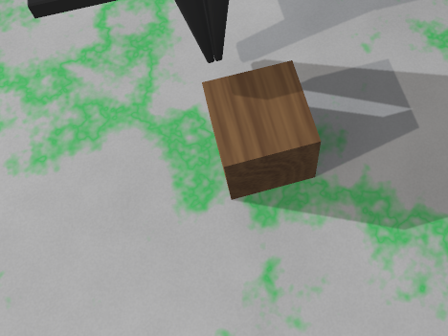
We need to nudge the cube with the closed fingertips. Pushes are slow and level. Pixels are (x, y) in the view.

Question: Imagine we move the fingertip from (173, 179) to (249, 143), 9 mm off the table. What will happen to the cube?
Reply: It slides along with almost no turn.
